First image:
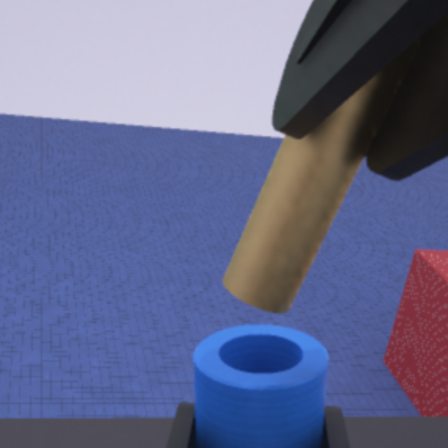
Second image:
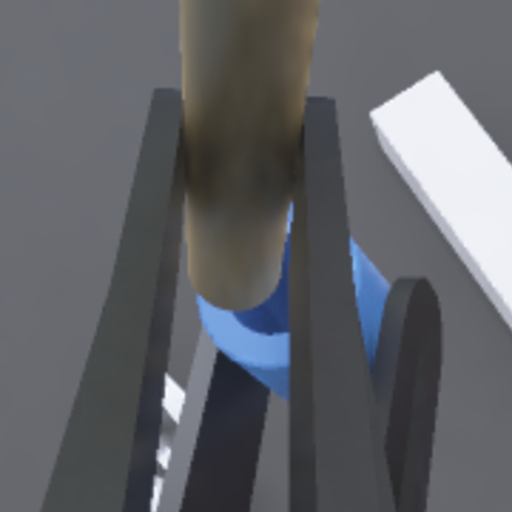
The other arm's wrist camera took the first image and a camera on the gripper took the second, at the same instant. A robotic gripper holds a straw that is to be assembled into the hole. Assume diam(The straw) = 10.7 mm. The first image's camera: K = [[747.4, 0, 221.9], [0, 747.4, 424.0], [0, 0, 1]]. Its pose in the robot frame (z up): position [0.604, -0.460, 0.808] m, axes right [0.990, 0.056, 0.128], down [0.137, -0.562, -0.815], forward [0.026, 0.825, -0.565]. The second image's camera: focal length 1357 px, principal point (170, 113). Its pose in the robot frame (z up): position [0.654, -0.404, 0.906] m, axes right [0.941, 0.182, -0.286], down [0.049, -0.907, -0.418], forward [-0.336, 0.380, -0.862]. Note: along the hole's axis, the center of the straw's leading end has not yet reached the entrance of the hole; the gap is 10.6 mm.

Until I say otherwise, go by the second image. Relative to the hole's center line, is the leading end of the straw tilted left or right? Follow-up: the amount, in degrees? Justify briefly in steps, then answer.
Leading end at (234, 266)
50 mm back along its center line: (246, 51)
If it were straight, that would be at (18, 63)
The difference has a component of 214.2 px right
At about 11.13 px/mm, that's 214.2 / 11.13 = 19.2 mm
Its rear end leans asin(19.2 / 50) = 23° that way, so its leading end points left
So: Left, 23°
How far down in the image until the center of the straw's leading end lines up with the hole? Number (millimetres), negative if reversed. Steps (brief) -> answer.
Leading end at (234, 266), hole at (276, 282)
Gap along the axis ≈ 10.6 mm
Pushed straight in, it lands at (266, 297)
Its miss has a component of 12.8 px down in the image
Scale that way ≈ 7.79 px/mm
Offset = 12.8 / 7.79 = 1.6 mm
So: -1.6
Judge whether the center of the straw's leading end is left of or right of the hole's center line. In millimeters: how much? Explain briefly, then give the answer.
Leading end at (234, 266), hole at (276, 282)
Gap along the axis ≈ 10.6 mm
Pushed straight in, it lands at (266, 297)
Its miss has a component of 10.3 px left
Scale that way ≈ 7.87 px/mm
Offset = 10.3 / 7.87 = 1.3 mm
So: Left, 1.3 mm
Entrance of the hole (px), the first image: (261, 353)
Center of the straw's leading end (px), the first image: (256, 294)
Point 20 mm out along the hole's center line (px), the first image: (264, 226)
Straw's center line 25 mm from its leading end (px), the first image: (334, 125)
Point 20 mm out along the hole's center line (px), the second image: (213, 221)
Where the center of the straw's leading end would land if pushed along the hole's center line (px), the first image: (254, 358)
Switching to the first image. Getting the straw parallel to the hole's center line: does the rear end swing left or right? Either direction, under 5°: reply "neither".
Left
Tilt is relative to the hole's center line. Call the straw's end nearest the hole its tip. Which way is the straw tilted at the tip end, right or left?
Left
